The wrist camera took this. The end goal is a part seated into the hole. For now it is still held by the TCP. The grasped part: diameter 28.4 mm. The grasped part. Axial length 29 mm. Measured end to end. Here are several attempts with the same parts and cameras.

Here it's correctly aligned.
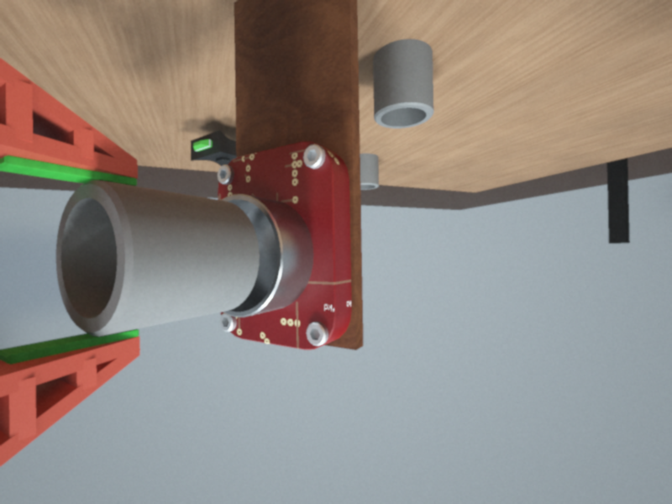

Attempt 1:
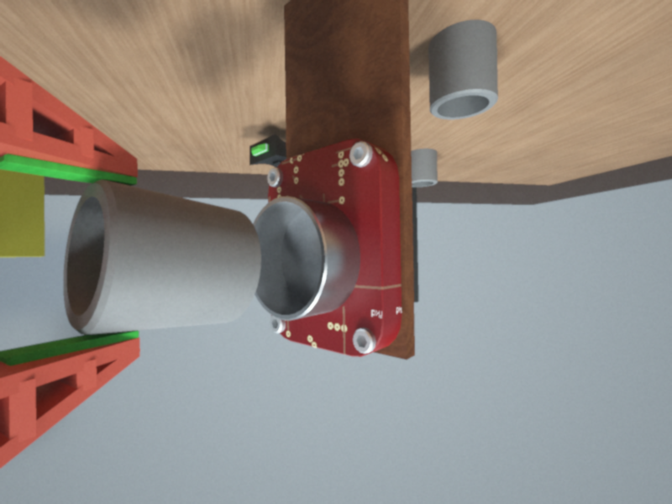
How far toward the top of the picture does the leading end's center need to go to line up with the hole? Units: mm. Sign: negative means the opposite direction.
1.3
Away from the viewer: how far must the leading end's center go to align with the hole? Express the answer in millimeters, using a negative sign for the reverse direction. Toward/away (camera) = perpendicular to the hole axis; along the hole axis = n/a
-6.1

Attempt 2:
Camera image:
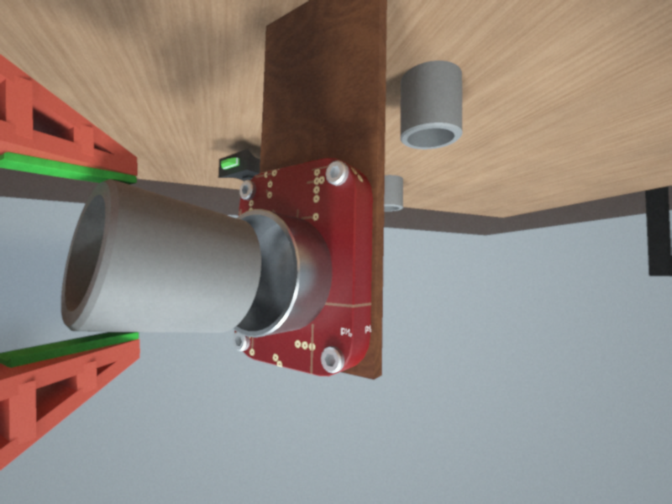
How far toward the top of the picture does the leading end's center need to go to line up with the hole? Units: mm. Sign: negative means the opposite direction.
0.6
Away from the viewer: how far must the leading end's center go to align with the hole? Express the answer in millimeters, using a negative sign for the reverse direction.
-2.0

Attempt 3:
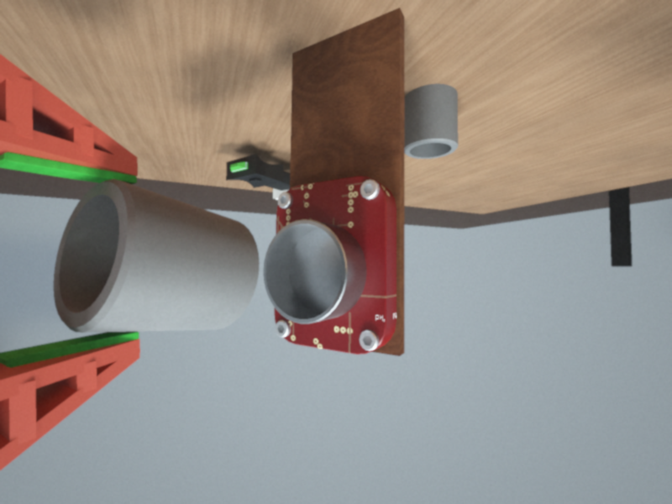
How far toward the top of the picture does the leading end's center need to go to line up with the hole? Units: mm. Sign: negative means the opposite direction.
0.4
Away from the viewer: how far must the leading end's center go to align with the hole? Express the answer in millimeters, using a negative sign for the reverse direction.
-5.7

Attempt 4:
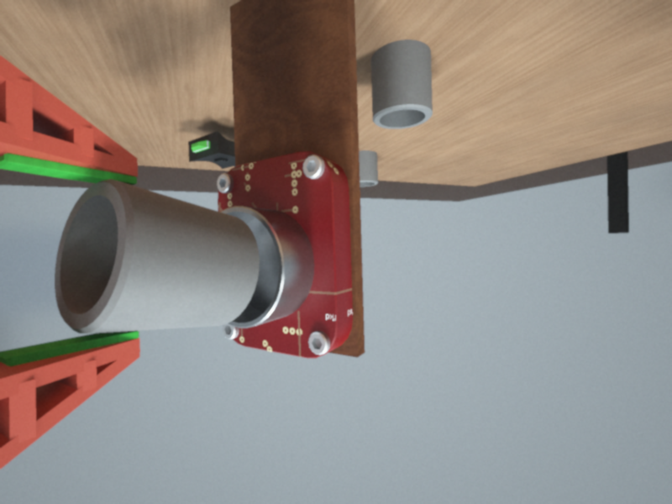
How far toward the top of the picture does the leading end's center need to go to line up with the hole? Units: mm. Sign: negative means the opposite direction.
0.1
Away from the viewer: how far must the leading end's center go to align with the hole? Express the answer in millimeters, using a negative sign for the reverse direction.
0.4

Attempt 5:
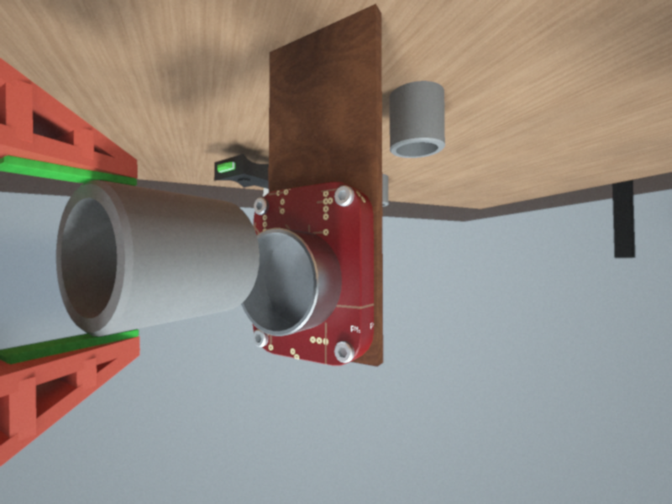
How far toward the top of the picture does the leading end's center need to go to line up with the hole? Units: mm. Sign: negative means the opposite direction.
-7.6

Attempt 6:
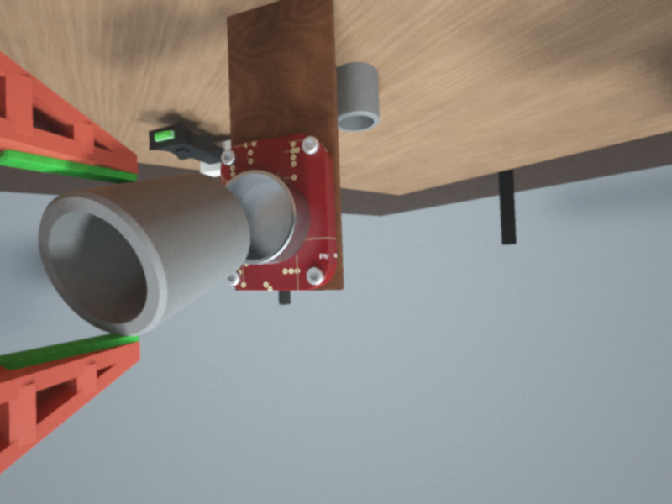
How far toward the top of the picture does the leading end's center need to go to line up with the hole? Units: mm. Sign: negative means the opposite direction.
5.7
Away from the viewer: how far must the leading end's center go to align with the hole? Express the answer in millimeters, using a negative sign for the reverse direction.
4.7

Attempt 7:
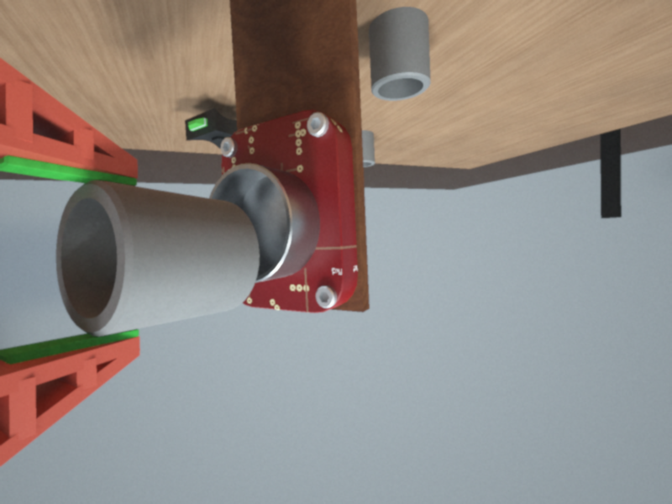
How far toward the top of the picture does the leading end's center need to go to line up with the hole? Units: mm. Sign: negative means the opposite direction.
8.3
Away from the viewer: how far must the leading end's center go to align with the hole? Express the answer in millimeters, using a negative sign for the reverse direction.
-0.2
